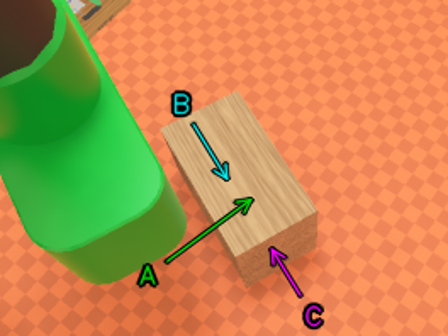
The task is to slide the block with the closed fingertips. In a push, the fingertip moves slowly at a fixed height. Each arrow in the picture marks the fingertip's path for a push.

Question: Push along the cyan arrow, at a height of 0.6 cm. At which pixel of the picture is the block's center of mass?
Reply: (242, 191)

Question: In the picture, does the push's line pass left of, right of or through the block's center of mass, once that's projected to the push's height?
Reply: Through it

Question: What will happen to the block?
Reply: It slides along with almost no turn.
